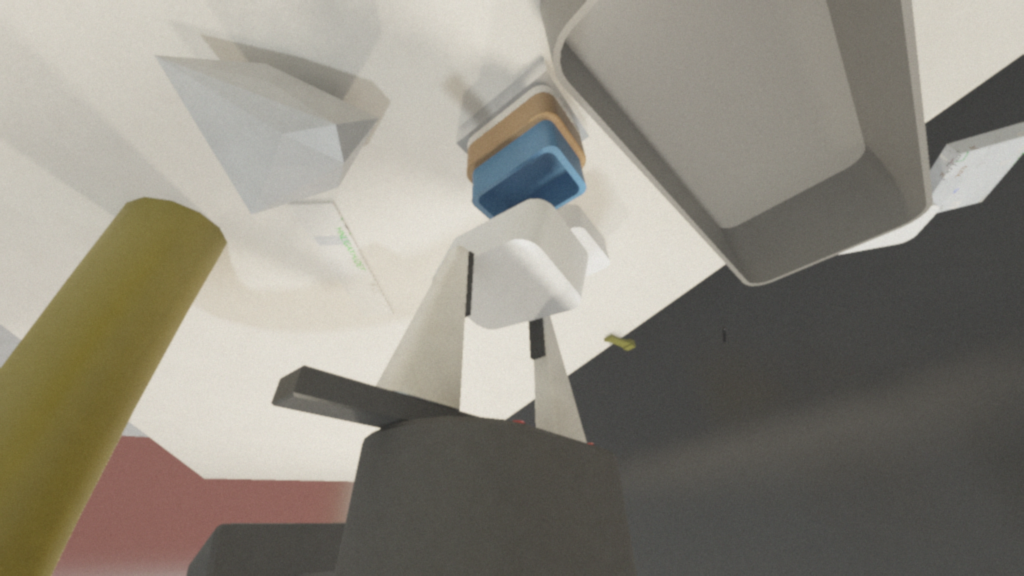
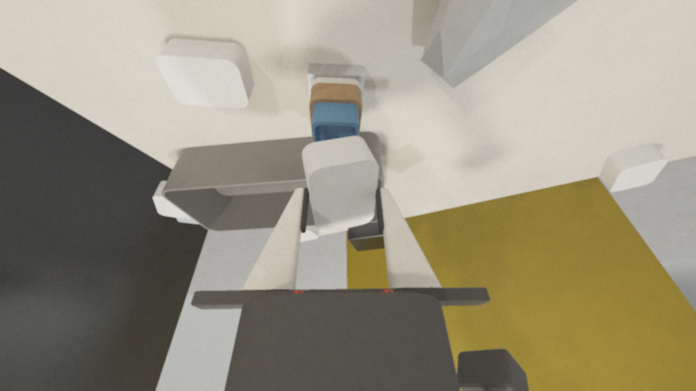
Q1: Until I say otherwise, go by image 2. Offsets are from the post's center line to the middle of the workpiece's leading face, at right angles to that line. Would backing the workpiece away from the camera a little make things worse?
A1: No

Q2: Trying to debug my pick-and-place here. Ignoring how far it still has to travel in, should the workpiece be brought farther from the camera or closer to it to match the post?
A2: Farther

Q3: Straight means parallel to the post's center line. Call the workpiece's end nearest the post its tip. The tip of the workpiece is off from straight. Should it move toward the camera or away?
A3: toward

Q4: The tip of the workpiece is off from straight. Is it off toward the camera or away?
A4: away

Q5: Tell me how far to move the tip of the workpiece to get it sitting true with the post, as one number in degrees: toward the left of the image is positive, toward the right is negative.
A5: -14°

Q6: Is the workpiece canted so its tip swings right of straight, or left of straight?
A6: Left

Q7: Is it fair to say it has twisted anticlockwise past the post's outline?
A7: Yes

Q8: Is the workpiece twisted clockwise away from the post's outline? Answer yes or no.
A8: No
